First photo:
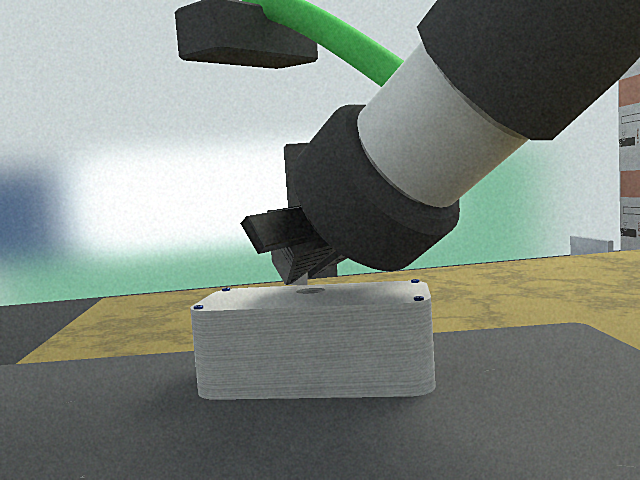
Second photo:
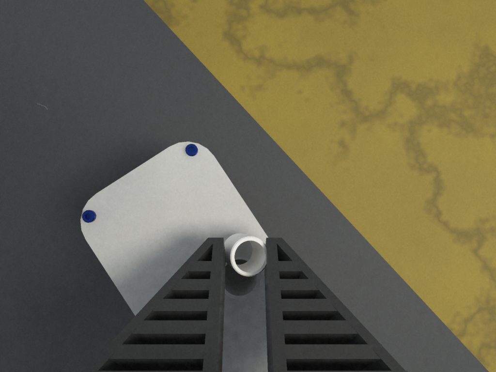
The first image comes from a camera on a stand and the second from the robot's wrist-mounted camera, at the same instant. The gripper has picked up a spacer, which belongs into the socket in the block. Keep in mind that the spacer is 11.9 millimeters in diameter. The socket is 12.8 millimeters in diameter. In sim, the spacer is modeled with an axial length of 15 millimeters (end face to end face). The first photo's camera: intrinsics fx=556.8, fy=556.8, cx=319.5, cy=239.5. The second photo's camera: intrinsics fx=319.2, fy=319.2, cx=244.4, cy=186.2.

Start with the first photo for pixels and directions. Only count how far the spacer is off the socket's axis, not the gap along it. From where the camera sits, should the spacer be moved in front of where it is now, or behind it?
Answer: in front
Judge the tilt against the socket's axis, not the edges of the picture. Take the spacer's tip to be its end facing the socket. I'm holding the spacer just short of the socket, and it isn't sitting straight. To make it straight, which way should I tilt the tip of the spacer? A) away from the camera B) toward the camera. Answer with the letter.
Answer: A
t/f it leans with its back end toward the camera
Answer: false
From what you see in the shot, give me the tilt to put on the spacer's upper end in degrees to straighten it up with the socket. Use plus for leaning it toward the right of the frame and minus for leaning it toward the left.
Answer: -6.0°
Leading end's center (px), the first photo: (295, 284)
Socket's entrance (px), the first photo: (310, 290)
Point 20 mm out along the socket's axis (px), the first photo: (307, 251)
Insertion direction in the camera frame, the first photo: [0.07, 0.99, 0.10]
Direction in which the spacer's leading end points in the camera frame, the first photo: [-0.03, 1.00, -0.06]
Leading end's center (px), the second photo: (239, 250)
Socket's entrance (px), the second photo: (239, 278)
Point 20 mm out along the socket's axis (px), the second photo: (241, 294)
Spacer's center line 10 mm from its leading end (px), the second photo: (245, 254)
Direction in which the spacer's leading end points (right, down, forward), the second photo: [-0.23, 0.08, 0.97]
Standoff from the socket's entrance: 2 mm
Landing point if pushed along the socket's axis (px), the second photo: (239, 249)
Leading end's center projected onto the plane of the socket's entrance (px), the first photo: (296, 289)
